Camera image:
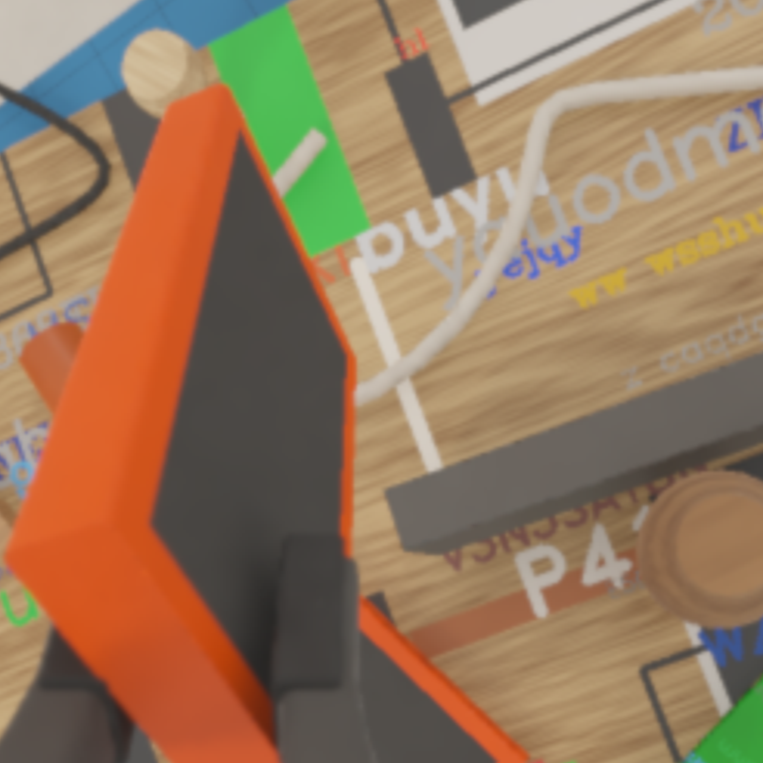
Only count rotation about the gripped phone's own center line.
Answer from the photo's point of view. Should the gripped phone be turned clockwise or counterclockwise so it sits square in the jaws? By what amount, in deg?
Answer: 21 deg clockwise

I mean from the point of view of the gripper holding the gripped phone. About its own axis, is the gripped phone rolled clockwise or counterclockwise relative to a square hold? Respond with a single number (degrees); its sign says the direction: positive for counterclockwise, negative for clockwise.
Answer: 21

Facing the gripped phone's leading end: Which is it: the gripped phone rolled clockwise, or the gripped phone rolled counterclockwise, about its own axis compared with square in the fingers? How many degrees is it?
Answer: 21 deg clockwise
